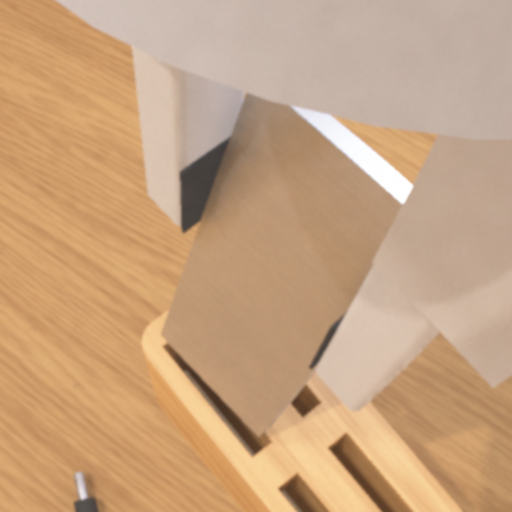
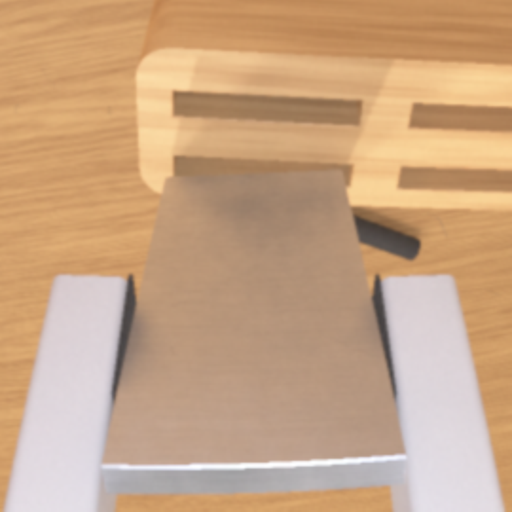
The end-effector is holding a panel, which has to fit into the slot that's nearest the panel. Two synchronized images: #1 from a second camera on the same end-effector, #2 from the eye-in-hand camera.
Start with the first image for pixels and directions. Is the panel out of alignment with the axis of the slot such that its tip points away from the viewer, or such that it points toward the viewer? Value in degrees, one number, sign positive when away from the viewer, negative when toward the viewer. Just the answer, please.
-10
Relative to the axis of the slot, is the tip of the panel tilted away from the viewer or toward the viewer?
toward
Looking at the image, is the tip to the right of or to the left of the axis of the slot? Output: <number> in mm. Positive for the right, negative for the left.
0
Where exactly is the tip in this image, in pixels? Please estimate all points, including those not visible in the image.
(215, 380)
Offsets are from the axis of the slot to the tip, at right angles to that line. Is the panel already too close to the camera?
No
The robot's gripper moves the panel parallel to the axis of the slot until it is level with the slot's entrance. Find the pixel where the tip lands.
(215, 385)
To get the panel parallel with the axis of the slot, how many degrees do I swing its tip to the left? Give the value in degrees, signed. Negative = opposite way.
-13
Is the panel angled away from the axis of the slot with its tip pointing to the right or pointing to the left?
left
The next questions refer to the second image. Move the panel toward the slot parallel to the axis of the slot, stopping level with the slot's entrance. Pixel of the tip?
(254, 168)
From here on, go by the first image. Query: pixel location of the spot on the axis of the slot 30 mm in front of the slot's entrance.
(217, 362)
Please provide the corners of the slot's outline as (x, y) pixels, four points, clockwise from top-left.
(162, 346), (181, 331), (272, 441), (252, 457)
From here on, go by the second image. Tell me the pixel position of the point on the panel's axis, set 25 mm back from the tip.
(254, 233)
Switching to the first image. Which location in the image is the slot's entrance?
(216, 393)
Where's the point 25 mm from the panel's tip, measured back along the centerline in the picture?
(238, 338)
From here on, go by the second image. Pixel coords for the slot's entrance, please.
(262, 172)
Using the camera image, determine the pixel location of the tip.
(254, 184)
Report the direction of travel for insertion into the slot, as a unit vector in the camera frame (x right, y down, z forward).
[0.02, -0.54, 0.84]
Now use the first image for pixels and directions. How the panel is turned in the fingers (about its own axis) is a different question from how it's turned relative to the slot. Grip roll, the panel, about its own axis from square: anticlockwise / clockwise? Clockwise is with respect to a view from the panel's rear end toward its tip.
anticlockwise
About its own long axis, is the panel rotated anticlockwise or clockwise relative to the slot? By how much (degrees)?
5 degrees anticlockwise
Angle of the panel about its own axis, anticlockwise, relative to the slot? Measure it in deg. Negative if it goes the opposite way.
+5
